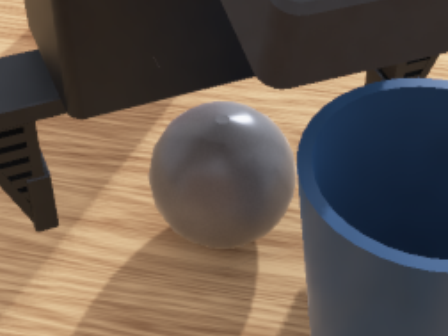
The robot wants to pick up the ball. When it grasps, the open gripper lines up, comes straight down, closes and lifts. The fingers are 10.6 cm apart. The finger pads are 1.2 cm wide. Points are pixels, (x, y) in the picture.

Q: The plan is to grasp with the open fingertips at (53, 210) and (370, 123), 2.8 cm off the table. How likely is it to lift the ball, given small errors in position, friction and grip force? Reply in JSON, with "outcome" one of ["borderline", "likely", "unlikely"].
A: {"outcome": "likely"}
